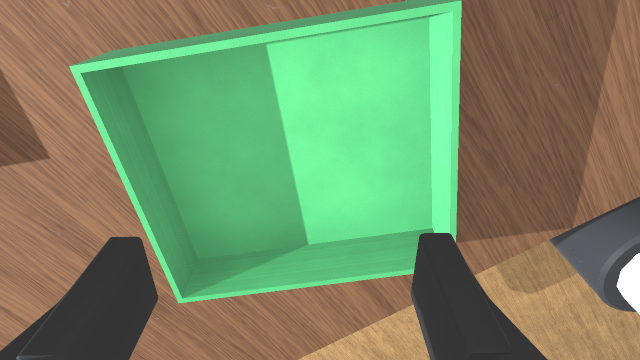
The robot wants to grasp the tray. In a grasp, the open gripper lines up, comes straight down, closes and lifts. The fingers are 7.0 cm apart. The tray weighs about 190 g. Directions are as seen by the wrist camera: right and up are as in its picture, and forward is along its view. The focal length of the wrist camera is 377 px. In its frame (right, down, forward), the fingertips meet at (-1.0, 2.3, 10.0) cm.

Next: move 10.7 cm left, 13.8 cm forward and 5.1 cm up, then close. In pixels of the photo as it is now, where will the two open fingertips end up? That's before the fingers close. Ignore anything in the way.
(79, 136) and (190, 135)

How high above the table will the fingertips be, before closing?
1.3 cm

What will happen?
It's held firmly, and lifts cleanly.
